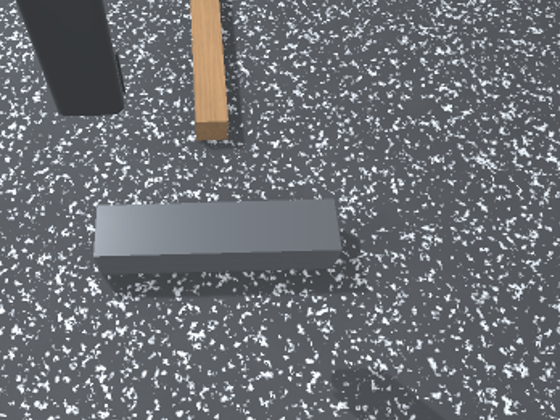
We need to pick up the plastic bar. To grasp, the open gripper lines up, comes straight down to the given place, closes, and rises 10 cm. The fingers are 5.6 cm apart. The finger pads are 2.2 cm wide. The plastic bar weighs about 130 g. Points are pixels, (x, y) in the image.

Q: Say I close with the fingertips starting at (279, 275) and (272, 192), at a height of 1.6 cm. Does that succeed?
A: Yes
